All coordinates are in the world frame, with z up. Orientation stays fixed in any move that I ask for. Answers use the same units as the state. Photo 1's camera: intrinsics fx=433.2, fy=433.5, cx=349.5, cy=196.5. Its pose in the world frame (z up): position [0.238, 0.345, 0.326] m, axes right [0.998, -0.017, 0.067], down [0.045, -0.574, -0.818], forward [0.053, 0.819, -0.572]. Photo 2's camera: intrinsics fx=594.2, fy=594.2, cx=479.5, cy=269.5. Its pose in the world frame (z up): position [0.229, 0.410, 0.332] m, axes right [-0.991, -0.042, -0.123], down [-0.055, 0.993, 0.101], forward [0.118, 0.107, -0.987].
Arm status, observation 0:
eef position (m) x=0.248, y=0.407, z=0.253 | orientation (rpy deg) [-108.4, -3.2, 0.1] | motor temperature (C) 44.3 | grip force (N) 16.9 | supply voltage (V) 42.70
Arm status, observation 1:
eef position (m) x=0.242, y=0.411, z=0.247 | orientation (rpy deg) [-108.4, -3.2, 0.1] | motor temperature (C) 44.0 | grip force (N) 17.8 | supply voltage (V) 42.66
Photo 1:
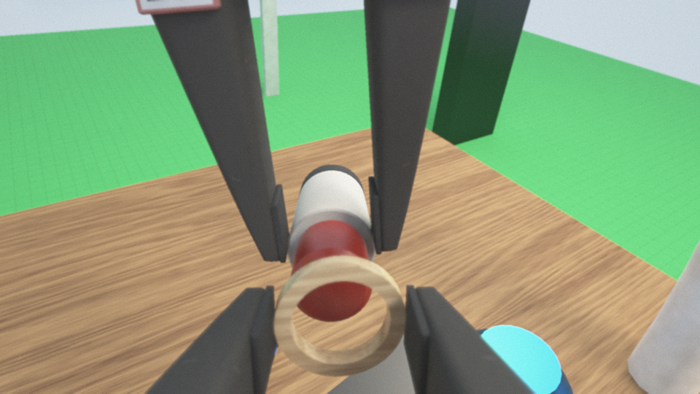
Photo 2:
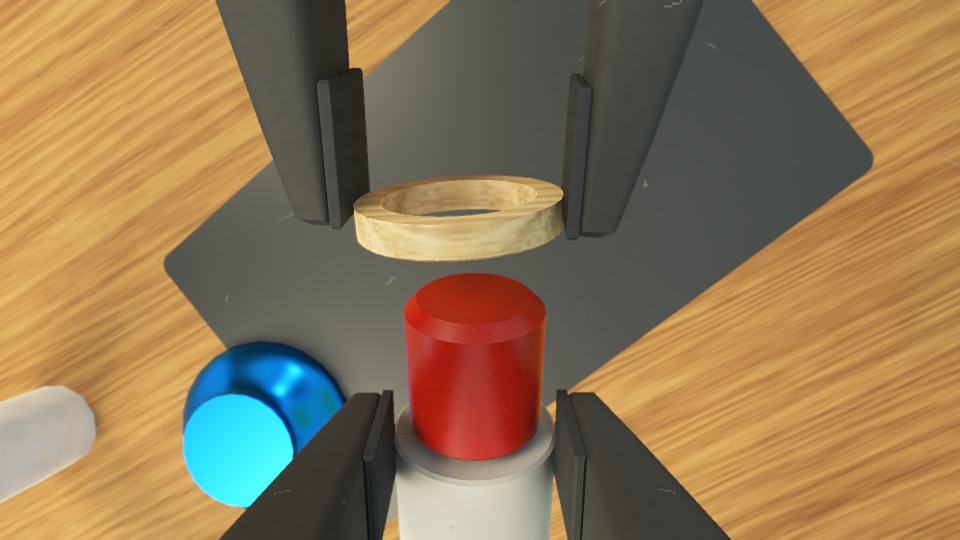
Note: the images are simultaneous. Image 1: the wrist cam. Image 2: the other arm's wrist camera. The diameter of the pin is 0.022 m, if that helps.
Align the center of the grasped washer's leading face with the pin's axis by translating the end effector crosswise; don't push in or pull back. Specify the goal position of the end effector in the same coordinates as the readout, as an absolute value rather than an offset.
x=0.240, y=0.411, z=0.246
